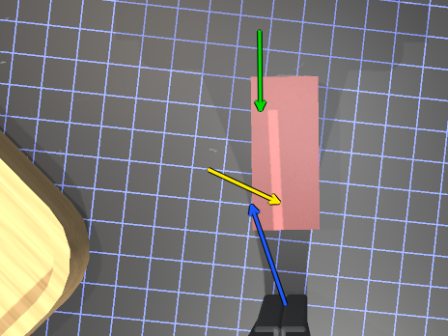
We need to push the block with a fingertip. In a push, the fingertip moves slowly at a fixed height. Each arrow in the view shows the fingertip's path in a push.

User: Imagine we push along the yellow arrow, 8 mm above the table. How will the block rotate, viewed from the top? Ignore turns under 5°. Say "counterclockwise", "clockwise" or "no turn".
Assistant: counterclockwise
